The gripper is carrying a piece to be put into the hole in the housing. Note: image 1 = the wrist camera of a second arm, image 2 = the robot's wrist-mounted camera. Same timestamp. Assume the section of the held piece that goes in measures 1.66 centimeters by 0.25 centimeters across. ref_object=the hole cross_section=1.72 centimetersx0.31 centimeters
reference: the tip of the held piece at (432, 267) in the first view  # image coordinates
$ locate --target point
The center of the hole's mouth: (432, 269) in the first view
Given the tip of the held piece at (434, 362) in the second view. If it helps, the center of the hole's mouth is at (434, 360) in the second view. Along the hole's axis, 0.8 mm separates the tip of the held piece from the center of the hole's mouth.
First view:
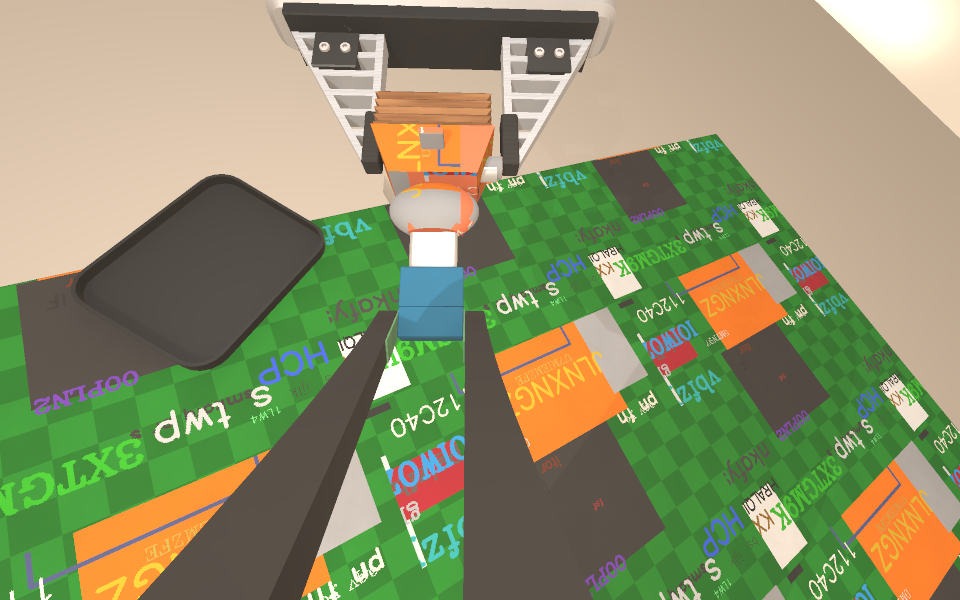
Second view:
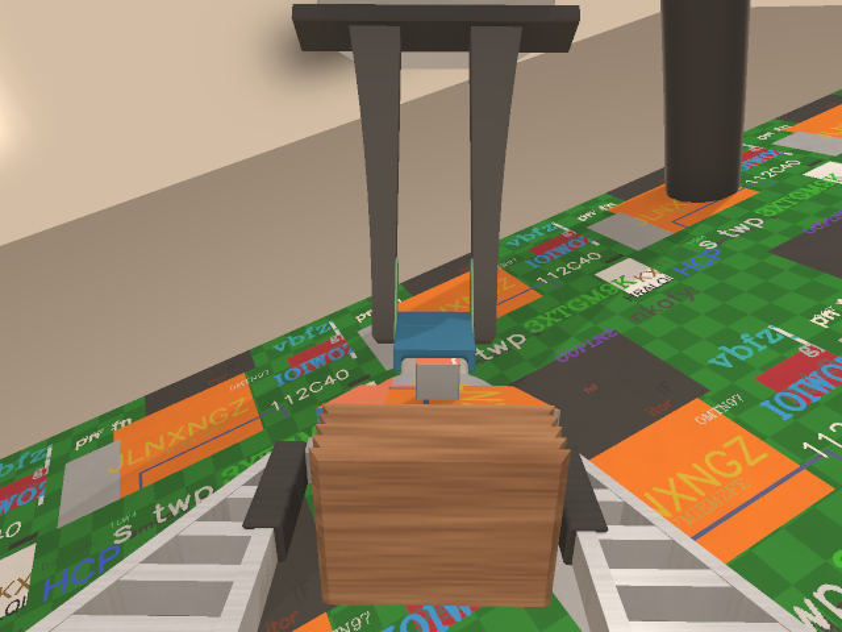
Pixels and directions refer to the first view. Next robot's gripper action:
It's lined up and straight, so guide it straight in.

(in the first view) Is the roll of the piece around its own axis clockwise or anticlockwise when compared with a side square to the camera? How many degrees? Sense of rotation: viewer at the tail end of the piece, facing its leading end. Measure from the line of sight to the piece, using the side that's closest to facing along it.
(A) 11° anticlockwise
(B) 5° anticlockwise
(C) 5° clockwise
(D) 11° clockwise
C
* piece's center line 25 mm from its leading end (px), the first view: (434, 202)
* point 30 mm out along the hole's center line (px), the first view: (435, 192)
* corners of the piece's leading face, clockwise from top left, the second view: (404, 357), (464, 358), (464, 366), (404, 366)
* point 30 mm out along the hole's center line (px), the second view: (435, 429)
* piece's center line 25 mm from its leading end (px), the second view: (435, 417)
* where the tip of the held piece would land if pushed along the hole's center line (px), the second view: (434, 360)
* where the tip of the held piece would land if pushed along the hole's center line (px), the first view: (432, 269)

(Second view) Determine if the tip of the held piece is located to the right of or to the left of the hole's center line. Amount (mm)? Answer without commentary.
0.0 mm
